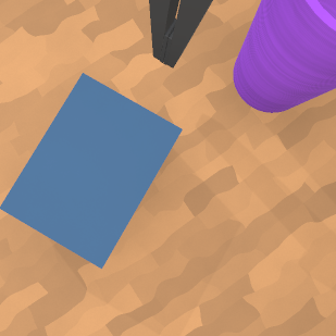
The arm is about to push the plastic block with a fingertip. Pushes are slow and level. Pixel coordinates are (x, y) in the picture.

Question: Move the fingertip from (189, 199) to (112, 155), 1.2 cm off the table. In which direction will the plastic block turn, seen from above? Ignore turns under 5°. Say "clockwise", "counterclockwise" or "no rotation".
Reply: counterclockwise
